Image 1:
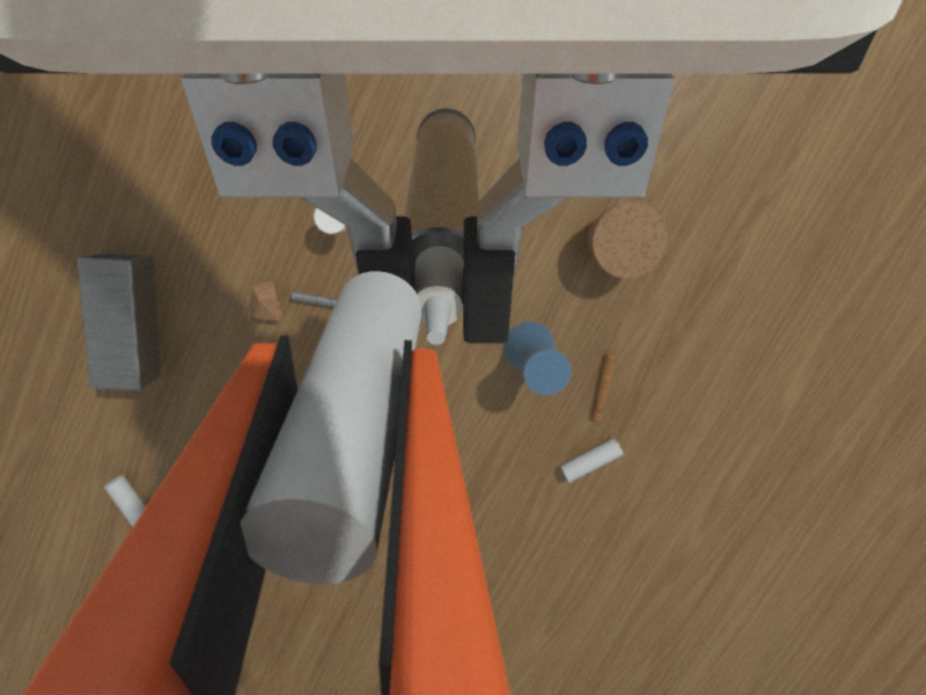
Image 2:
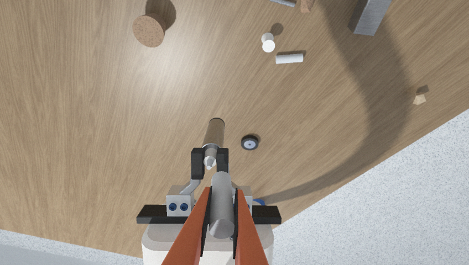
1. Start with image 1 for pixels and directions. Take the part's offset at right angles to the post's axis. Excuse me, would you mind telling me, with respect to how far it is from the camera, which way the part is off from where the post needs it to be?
Too near the camera
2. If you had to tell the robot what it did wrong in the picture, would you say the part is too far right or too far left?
I'd say it's too far left.
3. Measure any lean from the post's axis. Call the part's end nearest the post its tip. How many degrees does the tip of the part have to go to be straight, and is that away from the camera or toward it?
4°, toward the camera
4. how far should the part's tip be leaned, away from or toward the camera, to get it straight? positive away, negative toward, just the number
-4°
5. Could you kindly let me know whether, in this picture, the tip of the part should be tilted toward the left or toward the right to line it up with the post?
The tip should be tilted toward the left.
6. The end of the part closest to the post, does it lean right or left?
It leans right.
